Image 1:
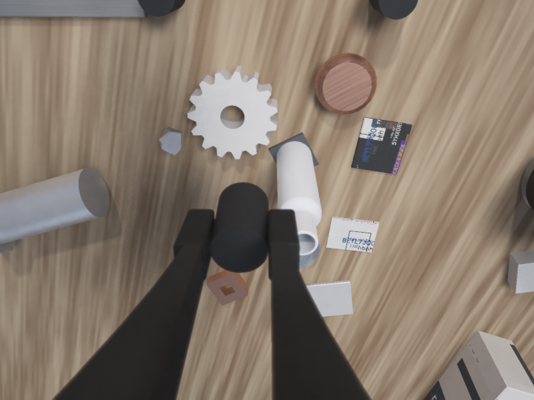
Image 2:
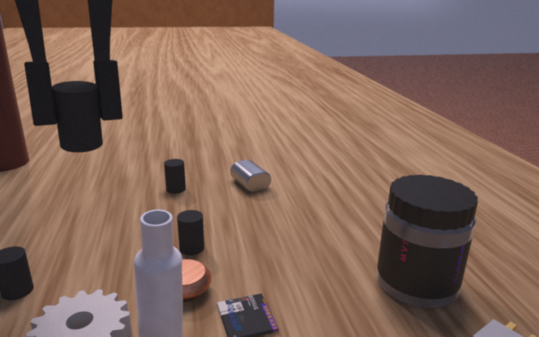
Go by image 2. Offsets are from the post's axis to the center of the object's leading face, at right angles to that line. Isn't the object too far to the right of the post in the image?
No
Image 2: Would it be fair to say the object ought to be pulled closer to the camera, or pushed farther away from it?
pulled
